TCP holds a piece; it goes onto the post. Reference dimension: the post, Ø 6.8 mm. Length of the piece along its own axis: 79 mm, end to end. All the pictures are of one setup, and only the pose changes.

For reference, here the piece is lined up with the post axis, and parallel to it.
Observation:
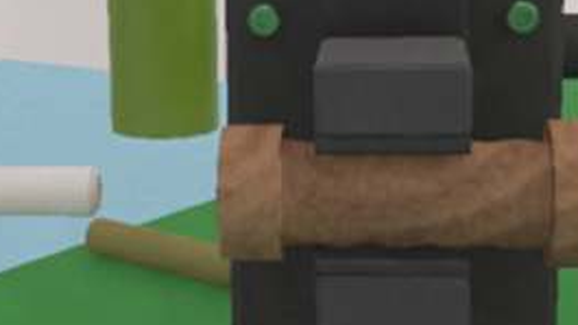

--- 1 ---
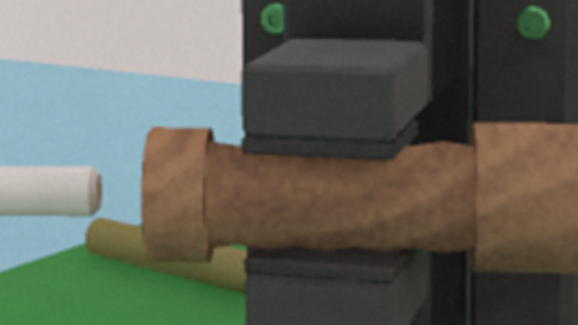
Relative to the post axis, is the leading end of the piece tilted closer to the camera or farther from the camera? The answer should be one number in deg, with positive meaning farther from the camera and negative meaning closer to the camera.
0
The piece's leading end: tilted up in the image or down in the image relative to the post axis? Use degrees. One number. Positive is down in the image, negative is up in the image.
0
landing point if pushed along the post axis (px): [96, 194]
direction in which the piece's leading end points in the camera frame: [-0.99, 0.00, 0.16]

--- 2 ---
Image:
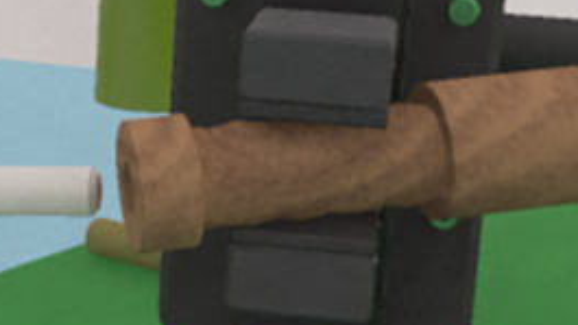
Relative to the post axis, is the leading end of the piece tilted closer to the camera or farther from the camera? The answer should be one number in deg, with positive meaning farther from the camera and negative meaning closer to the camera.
-19
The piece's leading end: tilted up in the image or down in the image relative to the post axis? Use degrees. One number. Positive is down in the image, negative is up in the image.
+7
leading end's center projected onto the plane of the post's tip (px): [95, 186]
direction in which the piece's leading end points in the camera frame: [-0.98, 0.11, -0.17]

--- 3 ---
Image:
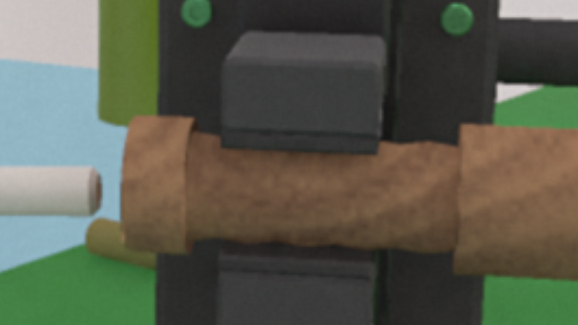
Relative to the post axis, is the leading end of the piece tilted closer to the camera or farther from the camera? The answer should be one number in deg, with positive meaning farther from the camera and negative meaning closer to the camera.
0
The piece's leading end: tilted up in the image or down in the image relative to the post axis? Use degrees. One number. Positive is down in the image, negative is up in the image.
-3
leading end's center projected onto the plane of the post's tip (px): [92, 183]
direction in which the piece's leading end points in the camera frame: [-0.98, -0.04, 0.17]

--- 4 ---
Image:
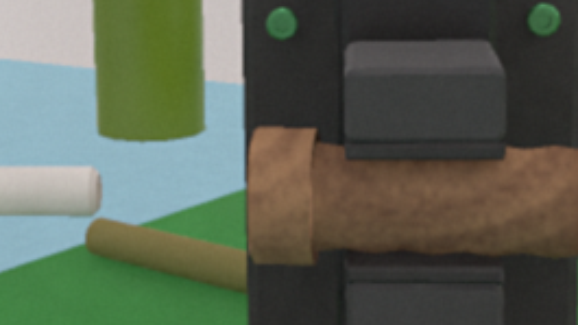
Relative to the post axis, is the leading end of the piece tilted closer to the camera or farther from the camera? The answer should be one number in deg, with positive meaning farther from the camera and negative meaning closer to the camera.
+3
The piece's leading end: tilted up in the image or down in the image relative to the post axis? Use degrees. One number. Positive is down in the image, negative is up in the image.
-1
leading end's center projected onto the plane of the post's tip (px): [97, 194]
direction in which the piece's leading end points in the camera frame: [-0.98, -0.01, 0.21]

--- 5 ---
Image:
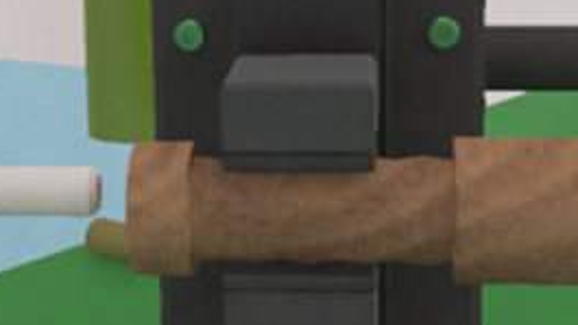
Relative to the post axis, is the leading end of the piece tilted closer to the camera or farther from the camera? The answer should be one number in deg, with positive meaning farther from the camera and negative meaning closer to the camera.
0
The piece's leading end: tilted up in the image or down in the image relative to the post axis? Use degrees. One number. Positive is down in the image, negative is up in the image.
0
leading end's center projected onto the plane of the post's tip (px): [99, 208]
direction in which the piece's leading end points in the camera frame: [-0.99, 0.00, 0.16]
